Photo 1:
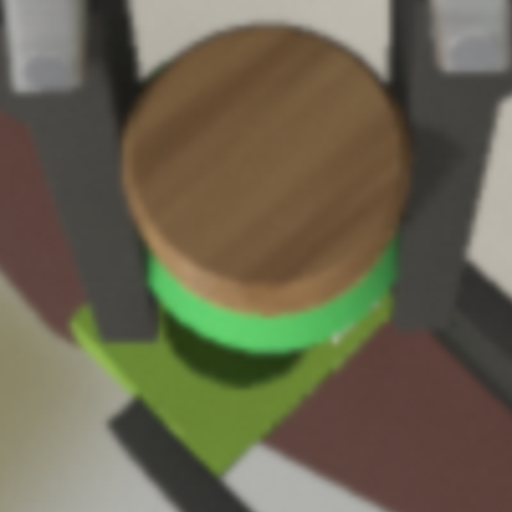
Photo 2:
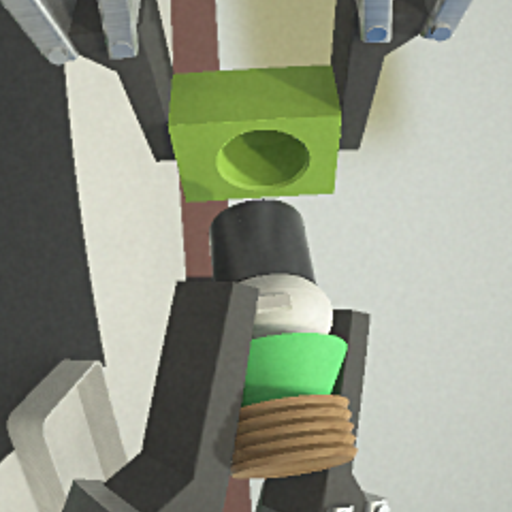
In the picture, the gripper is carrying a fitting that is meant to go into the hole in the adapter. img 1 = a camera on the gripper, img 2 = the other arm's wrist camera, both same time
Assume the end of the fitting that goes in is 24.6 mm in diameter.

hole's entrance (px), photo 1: [241, 304]
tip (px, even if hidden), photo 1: [275, 269]
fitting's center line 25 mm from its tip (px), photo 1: [272, 232]
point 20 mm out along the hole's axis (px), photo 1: [249, 277]
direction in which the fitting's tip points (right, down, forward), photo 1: [0.03, 0.05, 1.00]
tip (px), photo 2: [255, 225]
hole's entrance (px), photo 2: [263, 162]
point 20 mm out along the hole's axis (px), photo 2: [266, 220]
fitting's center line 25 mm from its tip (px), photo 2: [269, 314]
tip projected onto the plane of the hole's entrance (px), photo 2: [252, 157]
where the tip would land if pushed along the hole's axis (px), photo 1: [264, 301]

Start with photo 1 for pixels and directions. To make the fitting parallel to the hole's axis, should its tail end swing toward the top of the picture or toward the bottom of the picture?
up

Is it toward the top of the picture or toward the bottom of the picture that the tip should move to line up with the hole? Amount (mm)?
down, 1 mm
